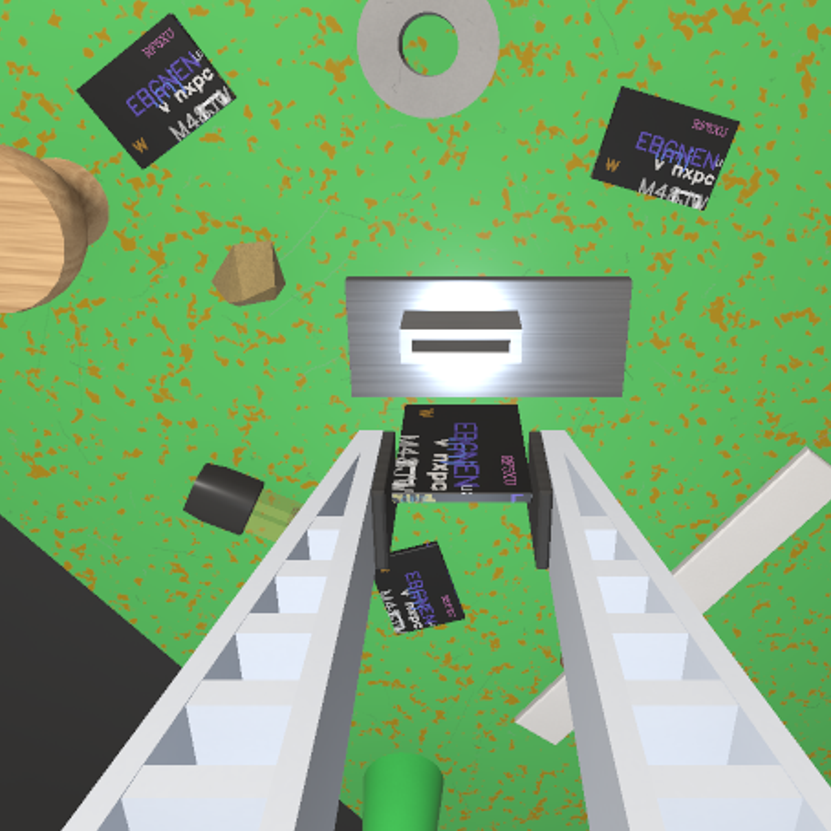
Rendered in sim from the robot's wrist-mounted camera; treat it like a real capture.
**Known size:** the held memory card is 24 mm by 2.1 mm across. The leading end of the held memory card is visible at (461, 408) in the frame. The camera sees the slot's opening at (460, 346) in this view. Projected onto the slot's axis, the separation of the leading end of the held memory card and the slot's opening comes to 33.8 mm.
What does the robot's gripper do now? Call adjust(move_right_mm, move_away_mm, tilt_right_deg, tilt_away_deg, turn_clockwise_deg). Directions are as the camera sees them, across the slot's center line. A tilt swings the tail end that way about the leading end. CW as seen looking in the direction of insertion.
adjust(-0.2, 0.2, 0, 0, 0)
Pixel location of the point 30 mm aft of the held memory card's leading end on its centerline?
(462, 491)
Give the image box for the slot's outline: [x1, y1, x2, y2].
[412, 340, 509, 352]
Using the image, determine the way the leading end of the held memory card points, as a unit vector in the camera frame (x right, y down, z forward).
[0.00, -0.34, 0.94]
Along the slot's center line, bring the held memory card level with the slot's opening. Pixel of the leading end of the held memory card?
(461, 345)
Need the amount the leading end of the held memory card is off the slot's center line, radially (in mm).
0.3 mm
